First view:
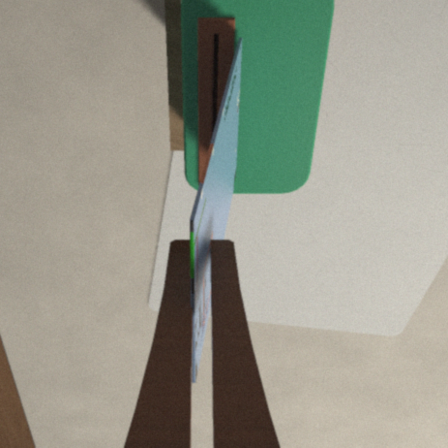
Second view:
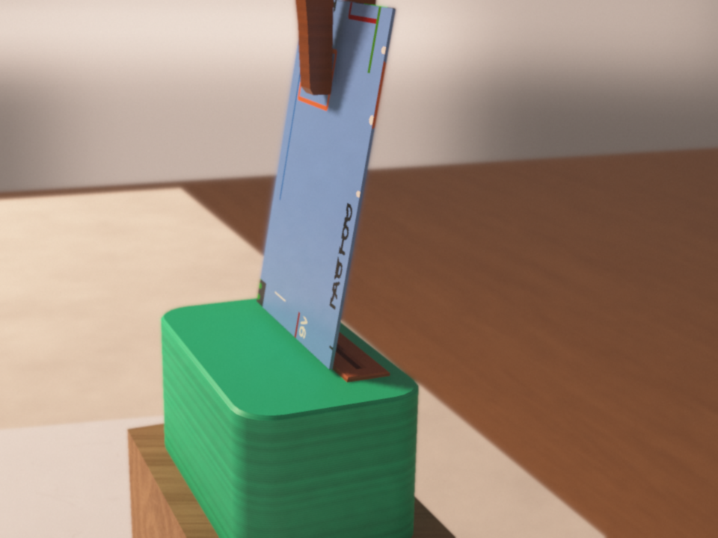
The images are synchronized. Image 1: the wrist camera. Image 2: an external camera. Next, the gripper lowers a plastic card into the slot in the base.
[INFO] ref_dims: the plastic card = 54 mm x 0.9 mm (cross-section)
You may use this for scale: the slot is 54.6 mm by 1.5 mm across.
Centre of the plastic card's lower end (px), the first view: (237, 113)
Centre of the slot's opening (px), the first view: (215, 111)
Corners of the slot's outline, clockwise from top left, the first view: (213, 36), (218, 36), (216, 173), (211, 173)
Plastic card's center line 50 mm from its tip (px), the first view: (216, 208)
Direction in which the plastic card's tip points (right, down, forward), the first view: [0.16, -0.61, 0.78]
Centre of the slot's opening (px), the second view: (318, 332)
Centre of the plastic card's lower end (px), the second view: (291, 333)
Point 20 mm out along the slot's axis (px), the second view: (319, 259)
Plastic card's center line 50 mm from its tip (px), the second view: (322, 145)
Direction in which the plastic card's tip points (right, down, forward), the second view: [-0.17, 0.96, 0.22]
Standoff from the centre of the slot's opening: 0.5 mm
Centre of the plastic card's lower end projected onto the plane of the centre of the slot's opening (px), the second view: (291, 334)
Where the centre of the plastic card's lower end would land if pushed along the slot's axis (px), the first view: (237, 112)
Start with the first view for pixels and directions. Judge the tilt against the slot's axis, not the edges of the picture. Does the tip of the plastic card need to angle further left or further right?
Further left
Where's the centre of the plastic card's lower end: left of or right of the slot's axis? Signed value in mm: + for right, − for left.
7.5
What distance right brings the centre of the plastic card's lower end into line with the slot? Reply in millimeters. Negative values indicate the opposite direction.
-7.5
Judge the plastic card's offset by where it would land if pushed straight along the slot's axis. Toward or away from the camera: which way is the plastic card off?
Away from the camera
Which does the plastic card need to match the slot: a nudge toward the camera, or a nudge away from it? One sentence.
It needs a nudge toward the camera.
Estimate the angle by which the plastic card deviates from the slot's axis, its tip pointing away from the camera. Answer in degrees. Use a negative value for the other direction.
1
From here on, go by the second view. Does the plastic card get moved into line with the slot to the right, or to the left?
right
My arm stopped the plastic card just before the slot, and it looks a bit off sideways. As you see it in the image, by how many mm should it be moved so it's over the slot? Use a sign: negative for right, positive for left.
-7.2 mm
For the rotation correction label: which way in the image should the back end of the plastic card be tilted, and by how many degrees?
Left, 9°
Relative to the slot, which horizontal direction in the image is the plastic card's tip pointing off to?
Left
